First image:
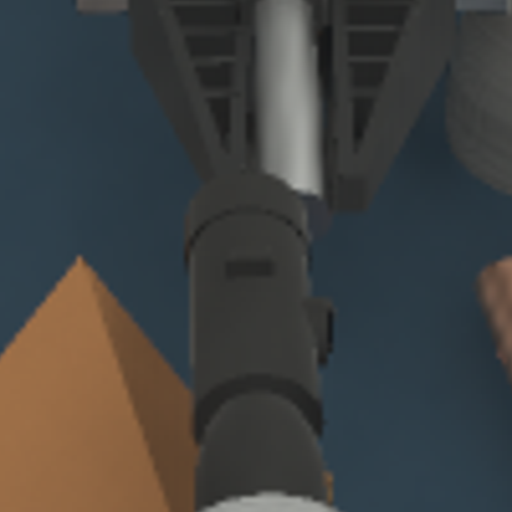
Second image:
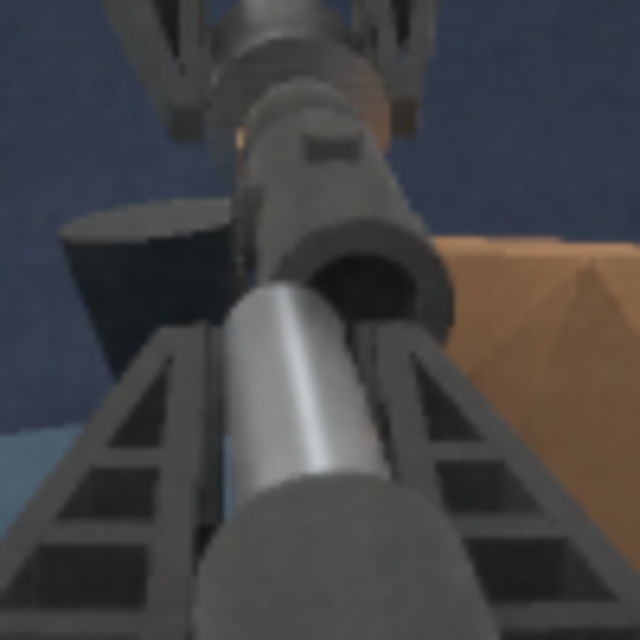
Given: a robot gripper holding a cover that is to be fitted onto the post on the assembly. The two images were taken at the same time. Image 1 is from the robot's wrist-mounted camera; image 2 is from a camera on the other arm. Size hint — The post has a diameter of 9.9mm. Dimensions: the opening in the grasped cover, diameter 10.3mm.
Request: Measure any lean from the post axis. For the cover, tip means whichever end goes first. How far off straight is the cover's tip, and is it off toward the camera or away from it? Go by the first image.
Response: 6°, away from the camera
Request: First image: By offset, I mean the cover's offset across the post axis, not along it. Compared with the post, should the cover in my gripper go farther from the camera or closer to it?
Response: It should go farther from the camera.
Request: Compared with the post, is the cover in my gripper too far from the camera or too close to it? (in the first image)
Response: It's too close to the camera.
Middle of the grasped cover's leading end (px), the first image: x=245, y=220
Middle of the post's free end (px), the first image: x=295, y=219
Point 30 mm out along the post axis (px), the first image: x=304, y=378
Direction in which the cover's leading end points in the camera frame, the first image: [-0.04, -0.75, 0.66]
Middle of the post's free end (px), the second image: x=282, y=343
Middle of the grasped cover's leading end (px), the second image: x=360, y=311
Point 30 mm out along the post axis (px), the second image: x=266, y=262
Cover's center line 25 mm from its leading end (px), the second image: x=330, y=222
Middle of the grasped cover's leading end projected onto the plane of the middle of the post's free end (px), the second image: x=363, y=318
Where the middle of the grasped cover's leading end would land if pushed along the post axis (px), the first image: x=245, y=209
